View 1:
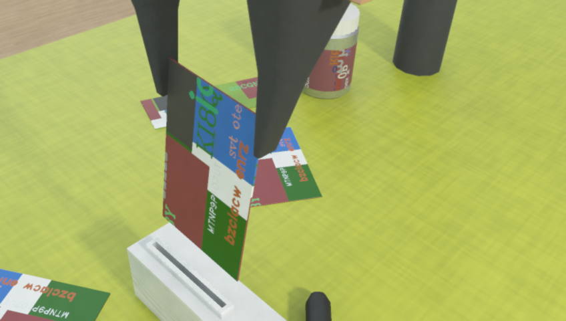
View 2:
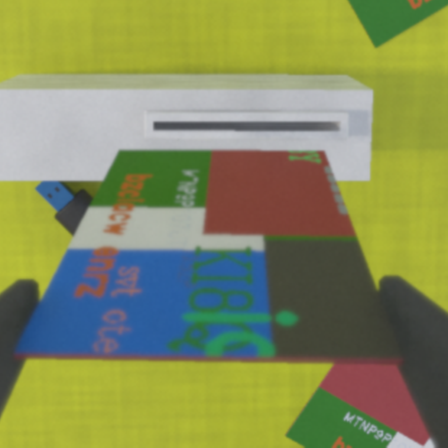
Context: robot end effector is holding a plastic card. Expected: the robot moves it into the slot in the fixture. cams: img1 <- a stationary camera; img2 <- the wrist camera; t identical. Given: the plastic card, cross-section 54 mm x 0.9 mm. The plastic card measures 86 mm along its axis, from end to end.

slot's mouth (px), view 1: [187, 272]
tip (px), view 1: [198, 247]
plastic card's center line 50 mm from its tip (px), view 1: [206, 162]
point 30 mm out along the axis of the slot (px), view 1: [183, 230]
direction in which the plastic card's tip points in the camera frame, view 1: [-0.16, 0.80, 0.58]
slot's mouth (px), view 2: [247, 126]
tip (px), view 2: [221, 151]
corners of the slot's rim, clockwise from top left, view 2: [153, 121], [340, 121], [340, 131], [153, 131]
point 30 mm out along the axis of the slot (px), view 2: [254, 149]
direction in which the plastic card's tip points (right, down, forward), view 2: [0.03, -0.25, 0.97]
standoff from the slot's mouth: 24.0 mm
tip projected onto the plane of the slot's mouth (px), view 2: [219, 132]
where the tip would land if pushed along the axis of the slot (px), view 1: [200, 280]

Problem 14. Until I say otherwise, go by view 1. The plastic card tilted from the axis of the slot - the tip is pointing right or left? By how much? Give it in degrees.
left, 7 deg

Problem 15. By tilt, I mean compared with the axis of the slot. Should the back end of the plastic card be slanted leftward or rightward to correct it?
It should be slanted leftward.

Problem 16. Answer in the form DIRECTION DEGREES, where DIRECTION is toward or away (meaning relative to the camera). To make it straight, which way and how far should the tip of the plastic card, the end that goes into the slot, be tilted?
away 2

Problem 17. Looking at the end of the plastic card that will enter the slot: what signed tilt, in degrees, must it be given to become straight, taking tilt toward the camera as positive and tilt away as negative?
-2°

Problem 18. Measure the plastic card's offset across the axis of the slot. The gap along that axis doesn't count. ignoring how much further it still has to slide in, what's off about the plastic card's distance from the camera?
it's too close

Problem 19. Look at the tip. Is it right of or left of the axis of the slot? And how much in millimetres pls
right, 6.3 mm

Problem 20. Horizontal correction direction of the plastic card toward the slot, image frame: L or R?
L

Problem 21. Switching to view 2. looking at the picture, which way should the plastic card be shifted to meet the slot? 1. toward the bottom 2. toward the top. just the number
2

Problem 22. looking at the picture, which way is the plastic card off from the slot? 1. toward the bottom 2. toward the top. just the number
1
